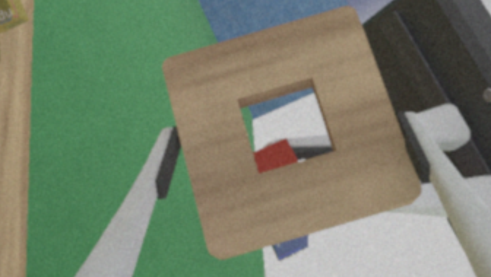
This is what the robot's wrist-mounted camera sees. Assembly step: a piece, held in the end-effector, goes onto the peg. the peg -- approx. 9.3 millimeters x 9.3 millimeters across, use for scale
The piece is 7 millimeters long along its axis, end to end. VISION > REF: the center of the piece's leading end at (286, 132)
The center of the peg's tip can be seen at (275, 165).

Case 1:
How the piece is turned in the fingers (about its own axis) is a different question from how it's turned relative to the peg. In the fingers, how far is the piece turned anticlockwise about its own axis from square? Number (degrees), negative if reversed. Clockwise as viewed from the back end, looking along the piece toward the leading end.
+13
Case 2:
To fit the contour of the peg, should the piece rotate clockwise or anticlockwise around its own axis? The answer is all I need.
anticlockwise
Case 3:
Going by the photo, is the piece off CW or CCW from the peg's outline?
It's off 8° CW.
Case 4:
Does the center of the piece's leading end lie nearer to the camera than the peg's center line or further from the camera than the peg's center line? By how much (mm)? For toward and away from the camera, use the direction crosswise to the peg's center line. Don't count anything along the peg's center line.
6.2 mm further
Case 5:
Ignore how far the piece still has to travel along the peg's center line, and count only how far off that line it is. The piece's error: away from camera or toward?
Away from the camera.
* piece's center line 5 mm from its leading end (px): (286, 126)
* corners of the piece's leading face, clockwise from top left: (166, 70), (351, 16), (419, 201), (214, 262)
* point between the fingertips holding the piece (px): (287, 127)
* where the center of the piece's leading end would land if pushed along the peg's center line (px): (287, 136)
